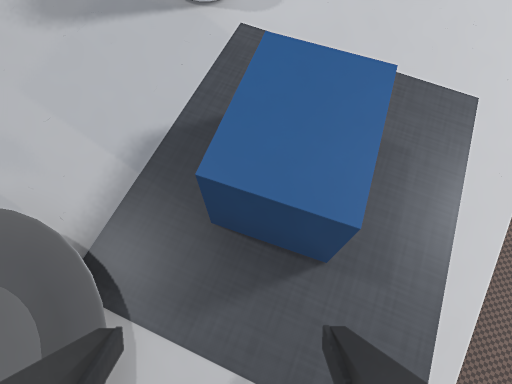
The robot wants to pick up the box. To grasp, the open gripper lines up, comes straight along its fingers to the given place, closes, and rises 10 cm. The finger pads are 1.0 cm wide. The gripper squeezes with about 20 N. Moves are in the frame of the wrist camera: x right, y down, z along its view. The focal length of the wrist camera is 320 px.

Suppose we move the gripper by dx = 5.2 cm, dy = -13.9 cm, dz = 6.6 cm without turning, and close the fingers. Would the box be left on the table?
Yes.
